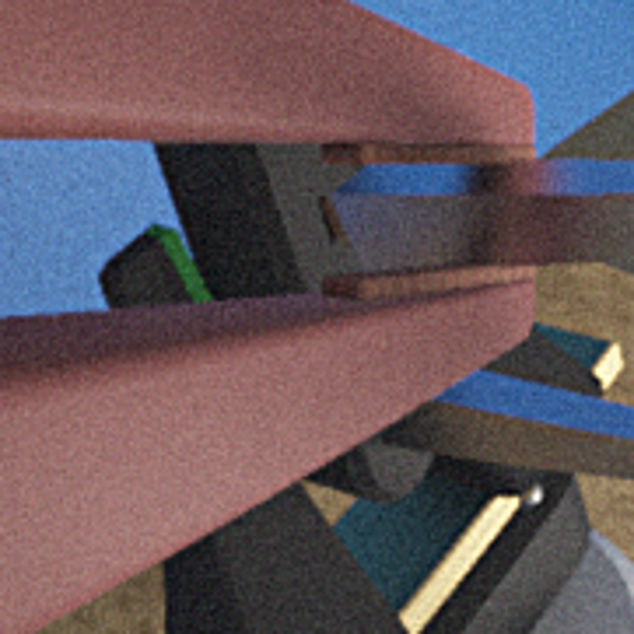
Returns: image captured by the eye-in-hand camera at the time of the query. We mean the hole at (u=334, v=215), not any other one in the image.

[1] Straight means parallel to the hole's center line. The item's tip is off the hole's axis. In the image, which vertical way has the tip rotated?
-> Down
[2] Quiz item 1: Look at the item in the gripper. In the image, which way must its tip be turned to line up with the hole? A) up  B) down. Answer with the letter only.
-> A
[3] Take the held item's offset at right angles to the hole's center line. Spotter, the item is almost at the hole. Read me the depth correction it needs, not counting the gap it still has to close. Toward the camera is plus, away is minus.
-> -7.7 mm
